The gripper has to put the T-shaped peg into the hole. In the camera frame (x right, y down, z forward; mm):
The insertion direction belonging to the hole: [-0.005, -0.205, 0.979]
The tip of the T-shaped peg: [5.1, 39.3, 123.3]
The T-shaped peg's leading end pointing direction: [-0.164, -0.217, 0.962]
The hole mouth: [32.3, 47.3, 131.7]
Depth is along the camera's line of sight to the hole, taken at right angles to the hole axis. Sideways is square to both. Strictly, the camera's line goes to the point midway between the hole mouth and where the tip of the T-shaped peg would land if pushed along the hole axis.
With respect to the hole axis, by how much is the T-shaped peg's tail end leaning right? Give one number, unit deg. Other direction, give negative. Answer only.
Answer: 9

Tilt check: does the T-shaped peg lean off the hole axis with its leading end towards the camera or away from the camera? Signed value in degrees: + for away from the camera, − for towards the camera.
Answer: -3

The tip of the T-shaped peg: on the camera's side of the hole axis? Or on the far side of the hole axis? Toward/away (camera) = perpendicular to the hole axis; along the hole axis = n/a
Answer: Camera's side

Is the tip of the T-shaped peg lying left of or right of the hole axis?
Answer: Left
